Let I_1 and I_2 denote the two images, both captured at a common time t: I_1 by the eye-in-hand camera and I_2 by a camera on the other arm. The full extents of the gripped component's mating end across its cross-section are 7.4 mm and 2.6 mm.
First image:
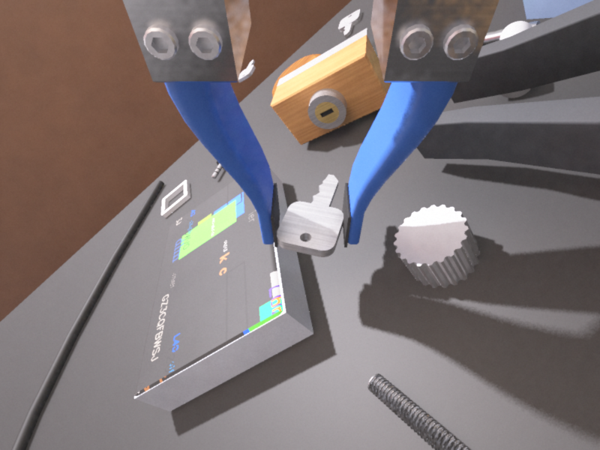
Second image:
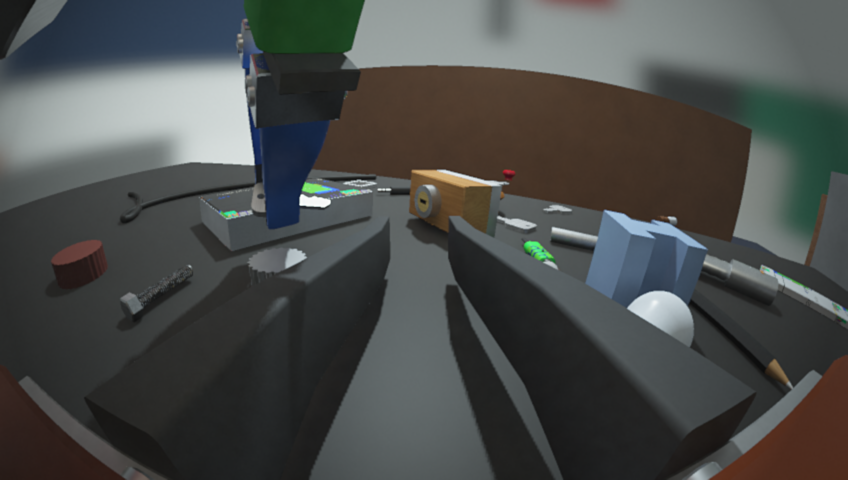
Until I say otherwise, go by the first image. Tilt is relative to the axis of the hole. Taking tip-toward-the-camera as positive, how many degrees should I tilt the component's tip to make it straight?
2 degrees

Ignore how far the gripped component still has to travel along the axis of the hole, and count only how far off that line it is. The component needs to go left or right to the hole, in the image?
Left

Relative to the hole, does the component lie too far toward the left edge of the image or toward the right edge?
It lies too far toward the right edge.

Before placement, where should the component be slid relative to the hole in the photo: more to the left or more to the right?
It should be slid more to the left.

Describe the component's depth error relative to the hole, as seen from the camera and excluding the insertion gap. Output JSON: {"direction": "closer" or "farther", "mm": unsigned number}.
{"direction": "closer", "mm": 13}

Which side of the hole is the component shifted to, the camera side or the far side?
The camera side, 13 mm.

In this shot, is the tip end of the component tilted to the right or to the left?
It's tilted to the right.

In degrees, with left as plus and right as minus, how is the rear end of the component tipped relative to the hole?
+10°

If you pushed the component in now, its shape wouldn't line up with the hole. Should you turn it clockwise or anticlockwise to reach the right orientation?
Turn it anticlockwise.
